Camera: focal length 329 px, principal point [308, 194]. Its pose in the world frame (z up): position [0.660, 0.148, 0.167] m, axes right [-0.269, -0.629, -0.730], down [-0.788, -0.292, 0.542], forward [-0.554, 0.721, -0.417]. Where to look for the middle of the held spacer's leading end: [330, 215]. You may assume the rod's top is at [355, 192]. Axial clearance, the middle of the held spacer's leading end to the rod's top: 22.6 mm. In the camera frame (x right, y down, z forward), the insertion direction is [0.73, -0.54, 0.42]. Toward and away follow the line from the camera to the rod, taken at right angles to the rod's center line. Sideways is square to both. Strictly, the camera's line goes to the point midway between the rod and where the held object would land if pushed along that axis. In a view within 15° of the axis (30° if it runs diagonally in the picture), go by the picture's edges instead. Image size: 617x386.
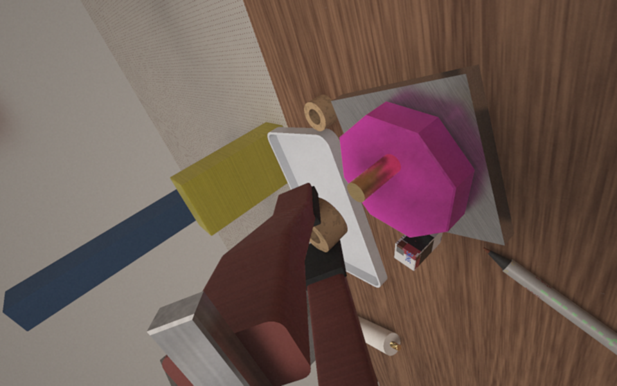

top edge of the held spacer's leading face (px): [314, 198]
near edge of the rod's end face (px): [360, 188]
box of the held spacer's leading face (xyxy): [313, 196, 348, 233]
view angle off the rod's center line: 59°
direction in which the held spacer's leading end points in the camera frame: [0.70, -0.61, 0.36]
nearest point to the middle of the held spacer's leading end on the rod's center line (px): [328, 214]
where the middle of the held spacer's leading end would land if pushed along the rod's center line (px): [357, 193]
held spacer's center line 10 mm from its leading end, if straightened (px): [316, 226]
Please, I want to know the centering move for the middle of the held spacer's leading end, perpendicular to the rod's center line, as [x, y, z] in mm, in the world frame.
[-0.4, 1.8, 0.0]
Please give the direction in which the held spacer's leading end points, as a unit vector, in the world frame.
[0.10, -0.01, -1.00]
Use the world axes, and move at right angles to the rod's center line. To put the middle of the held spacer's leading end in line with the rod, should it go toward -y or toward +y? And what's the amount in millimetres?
+y, 2 mm
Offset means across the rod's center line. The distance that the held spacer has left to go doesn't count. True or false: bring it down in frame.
False
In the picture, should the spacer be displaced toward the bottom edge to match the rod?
No
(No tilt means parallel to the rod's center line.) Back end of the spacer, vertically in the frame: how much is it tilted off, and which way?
4°, down
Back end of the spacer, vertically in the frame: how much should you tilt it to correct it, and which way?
4°, up
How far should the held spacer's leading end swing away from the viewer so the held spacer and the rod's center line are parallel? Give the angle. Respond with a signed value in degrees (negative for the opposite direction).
+4
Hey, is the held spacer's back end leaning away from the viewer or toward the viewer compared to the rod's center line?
away
